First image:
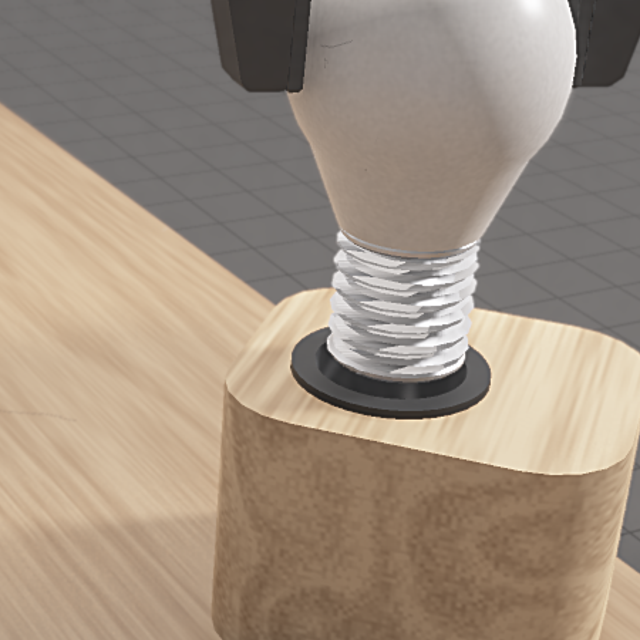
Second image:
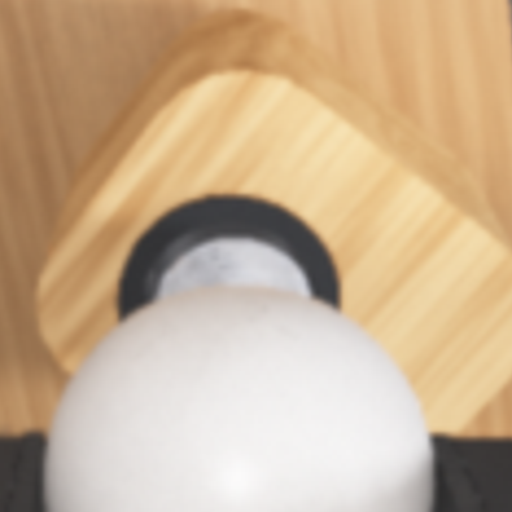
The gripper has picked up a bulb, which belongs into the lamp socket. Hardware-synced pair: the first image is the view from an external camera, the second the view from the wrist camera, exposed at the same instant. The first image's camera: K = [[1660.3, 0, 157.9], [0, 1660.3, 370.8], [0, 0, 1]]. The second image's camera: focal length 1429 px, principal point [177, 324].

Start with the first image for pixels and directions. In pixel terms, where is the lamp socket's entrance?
[390, 363]

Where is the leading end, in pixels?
[396, 353]

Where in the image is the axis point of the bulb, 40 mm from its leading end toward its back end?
[431, 27]

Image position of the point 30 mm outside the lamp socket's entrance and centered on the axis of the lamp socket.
[416, 126]

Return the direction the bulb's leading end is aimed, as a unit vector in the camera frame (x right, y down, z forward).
[-0.03, 0.89, 0.46]

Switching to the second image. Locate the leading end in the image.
[234, 310]

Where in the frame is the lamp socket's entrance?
[229, 305]

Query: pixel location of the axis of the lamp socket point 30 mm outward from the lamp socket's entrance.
[231, 434]

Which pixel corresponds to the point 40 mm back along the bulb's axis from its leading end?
[238, 500]

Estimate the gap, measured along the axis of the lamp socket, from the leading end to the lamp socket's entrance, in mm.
1 mm

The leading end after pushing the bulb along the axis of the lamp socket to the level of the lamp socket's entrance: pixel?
[234, 305]

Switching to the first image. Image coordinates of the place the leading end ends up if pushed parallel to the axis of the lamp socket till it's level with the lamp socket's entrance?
[395, 363]

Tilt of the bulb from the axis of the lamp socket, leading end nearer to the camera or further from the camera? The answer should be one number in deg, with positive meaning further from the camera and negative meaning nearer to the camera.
0
